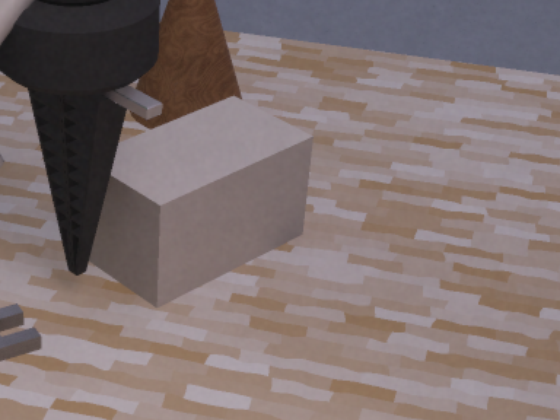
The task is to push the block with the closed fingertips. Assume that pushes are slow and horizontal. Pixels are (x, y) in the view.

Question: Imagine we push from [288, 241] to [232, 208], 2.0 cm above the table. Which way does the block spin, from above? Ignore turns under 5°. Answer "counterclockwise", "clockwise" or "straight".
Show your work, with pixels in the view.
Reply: In the view, it goes mostly left.
The center of mass is at [196, 197]. Projected to the push's height, it's at [195, 215].
The push's line passes above the center of mass.
Pushing left, above the center of mass, turns it counterclockwise.
Answer: counterclockwise
